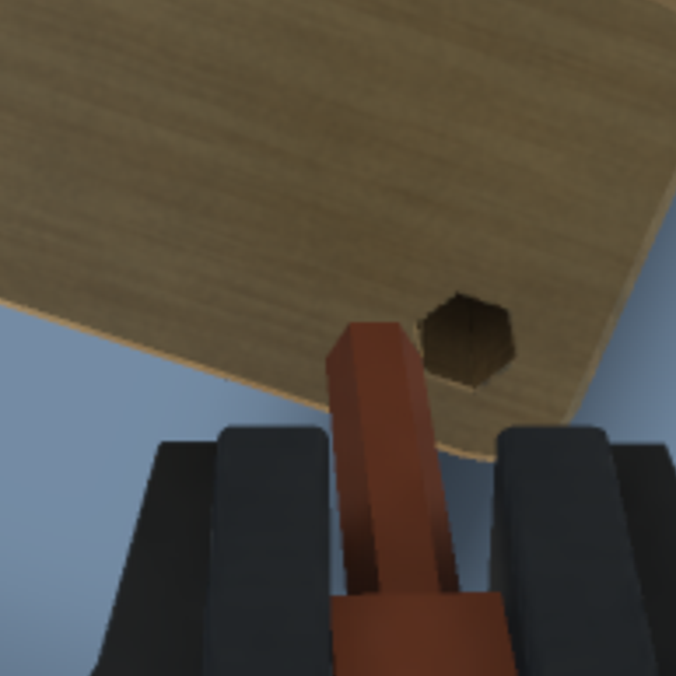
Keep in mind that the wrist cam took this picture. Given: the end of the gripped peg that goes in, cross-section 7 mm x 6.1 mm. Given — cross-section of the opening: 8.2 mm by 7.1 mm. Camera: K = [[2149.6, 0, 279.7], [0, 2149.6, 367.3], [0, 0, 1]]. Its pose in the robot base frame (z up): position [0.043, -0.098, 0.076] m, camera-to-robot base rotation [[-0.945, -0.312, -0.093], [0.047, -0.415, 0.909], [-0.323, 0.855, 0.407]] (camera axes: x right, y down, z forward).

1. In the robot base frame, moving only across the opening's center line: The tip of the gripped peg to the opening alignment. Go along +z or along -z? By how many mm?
0 mm
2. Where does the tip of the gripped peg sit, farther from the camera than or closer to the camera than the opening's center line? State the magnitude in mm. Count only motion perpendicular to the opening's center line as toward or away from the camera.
closer, 3 mm
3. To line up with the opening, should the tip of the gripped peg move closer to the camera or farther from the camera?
farther
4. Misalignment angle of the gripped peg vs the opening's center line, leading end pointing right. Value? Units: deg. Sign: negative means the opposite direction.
-4
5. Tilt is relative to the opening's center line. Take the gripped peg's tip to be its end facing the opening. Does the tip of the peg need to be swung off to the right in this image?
Yes.
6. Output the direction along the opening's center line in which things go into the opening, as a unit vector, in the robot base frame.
[0.00, 1.00, 0.00]
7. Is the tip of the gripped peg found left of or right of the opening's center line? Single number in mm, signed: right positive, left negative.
-7
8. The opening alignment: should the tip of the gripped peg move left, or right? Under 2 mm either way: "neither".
right
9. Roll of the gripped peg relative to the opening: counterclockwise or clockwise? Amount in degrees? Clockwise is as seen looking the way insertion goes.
counterclockwise, 19°
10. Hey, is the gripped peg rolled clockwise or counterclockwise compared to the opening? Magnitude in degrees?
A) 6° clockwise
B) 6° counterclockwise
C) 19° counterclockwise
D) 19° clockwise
C
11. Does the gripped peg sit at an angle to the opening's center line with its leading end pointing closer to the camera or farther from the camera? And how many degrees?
closer, 5°
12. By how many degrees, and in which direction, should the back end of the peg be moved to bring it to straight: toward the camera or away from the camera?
5°, toward the camera
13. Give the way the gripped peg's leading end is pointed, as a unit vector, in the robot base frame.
[0.10, 0.99, -0.06]
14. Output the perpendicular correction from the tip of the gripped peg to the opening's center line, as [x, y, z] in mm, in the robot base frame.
[-7.5, 0.0, -0.1]
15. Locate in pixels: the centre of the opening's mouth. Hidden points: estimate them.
[466, 342]
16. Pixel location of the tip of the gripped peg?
[373, 356]
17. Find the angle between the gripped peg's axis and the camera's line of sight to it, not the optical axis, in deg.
30°
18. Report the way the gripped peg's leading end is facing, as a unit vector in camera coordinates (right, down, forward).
[-0.03, -0.50, 0.87]
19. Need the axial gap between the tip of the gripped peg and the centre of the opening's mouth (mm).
8 mm
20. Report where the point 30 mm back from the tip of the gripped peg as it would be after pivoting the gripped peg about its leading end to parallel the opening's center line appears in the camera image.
[369, 560]
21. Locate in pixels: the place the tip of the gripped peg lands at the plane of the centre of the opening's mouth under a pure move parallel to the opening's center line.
[374, 312]
